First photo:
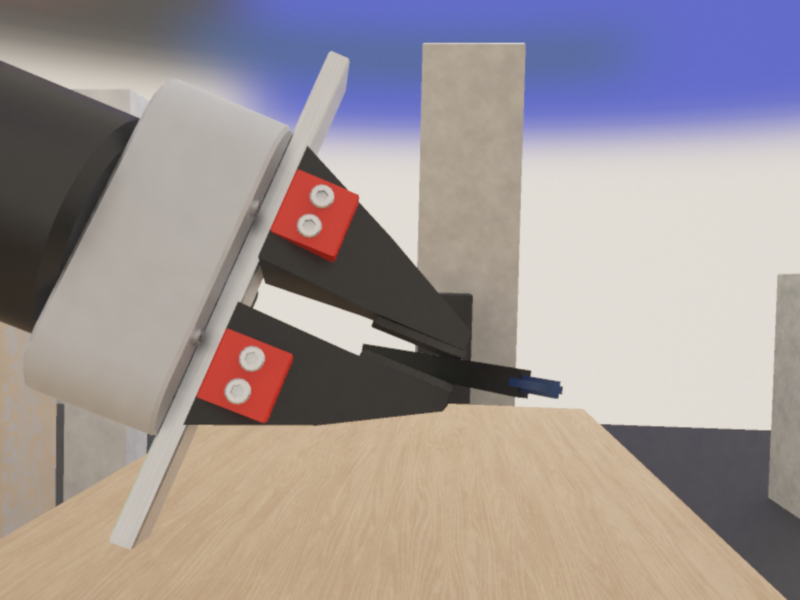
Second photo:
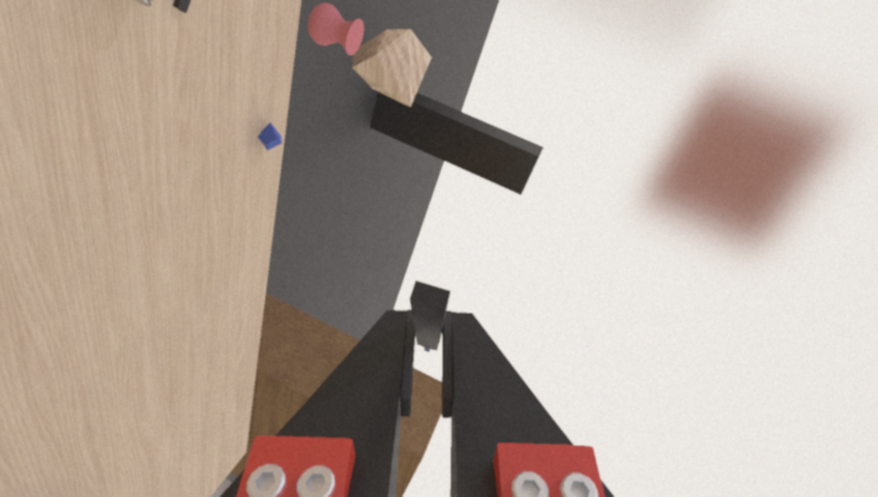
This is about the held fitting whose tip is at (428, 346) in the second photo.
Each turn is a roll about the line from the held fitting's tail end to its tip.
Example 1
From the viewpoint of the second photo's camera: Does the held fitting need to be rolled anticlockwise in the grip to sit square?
yes
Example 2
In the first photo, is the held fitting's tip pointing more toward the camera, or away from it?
toward
